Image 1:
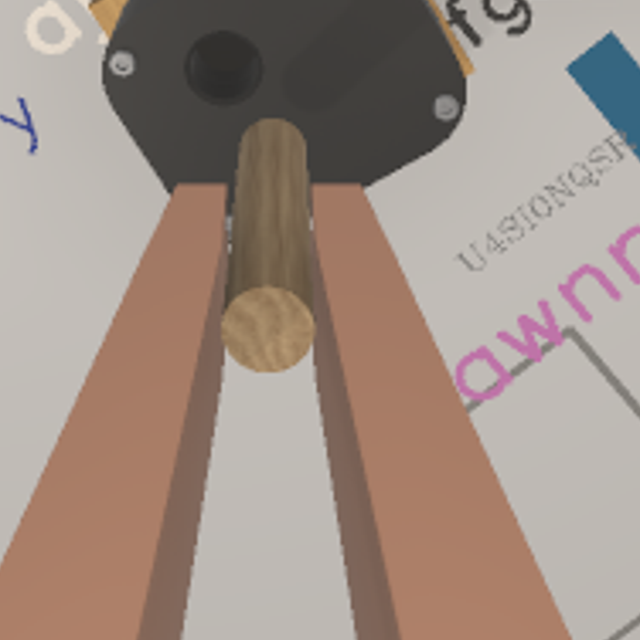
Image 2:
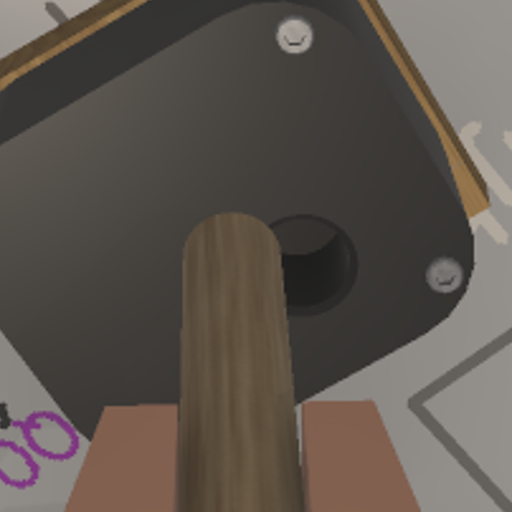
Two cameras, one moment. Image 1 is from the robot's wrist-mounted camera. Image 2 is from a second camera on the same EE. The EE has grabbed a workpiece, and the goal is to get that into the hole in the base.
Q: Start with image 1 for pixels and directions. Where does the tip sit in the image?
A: (272, 150)

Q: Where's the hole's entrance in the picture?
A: (223, 68)

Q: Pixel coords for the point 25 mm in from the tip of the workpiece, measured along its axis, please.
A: (271, 213)

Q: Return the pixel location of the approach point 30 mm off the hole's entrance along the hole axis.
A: (216, 134)

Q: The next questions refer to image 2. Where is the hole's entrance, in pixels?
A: (302, 266)

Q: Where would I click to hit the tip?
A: (232, 256)

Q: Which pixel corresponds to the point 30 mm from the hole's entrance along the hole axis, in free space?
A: (314, 390)

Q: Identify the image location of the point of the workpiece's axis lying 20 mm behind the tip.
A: (235, 349)

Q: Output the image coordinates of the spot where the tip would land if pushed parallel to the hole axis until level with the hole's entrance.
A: (231, 201)

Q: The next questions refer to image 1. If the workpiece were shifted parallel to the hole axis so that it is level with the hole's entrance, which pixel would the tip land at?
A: (272, 115)

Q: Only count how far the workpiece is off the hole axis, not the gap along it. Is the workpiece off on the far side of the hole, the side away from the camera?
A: Yes

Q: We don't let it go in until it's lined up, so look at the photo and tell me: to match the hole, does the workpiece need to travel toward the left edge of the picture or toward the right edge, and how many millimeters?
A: Toward the left edge, 8.0 mm

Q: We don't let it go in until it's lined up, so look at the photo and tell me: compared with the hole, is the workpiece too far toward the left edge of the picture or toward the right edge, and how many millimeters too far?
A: Toward the right edge, 8.0 mm

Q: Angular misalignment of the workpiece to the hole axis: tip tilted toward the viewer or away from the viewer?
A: Away

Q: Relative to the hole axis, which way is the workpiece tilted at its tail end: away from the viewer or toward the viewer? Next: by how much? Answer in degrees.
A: Toward, 2°

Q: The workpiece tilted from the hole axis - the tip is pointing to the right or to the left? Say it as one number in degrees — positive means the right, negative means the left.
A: +1

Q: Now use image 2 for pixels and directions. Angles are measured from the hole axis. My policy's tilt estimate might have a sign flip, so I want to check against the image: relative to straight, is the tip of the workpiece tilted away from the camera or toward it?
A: The tip is tilted toward the camera.

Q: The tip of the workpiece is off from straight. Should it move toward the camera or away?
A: away
